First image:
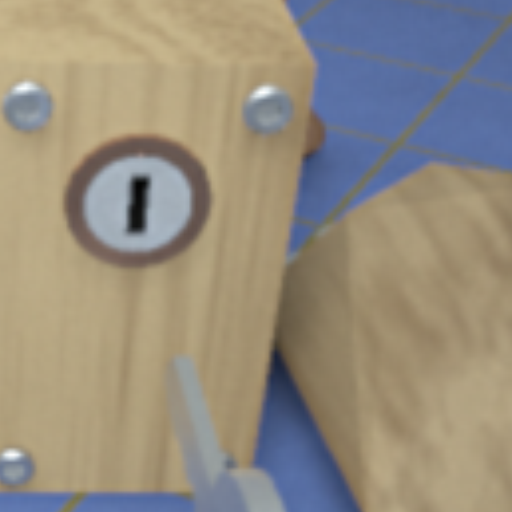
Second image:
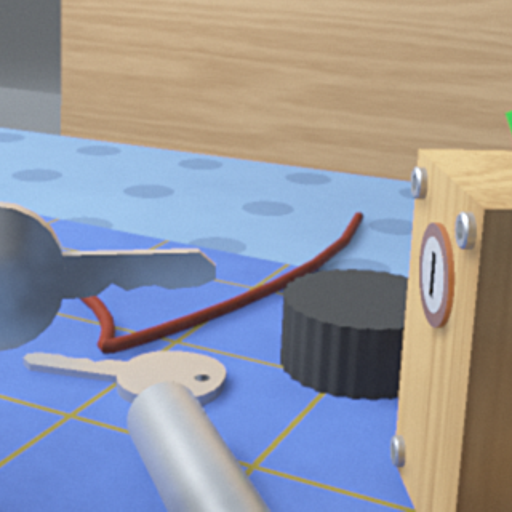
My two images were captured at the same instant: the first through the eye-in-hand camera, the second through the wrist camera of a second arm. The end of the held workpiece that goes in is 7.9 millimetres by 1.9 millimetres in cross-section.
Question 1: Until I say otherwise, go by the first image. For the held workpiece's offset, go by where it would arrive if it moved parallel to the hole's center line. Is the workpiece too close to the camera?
Yes.
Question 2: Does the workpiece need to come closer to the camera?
No.
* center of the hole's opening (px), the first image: (138, 204)
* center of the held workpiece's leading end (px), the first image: (174, 371)
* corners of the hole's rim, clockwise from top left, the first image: (130, 174), (151, 175), (145, 233), (125, 233)
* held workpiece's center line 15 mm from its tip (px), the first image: (199, 457)
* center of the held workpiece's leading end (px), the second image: (215, 271)
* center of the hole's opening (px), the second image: (432, 274)
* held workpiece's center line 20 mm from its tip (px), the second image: (98, 274)
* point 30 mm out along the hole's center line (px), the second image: (270, 275)
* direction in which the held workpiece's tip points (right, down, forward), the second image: [0.97, 0.01, 0.24]
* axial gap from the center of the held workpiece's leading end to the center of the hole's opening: 40 mm
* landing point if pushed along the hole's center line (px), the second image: (433, 270)
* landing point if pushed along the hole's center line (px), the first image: (138, 198)
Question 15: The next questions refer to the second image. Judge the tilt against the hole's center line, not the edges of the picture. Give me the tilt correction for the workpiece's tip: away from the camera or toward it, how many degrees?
Toward the camera, 2°
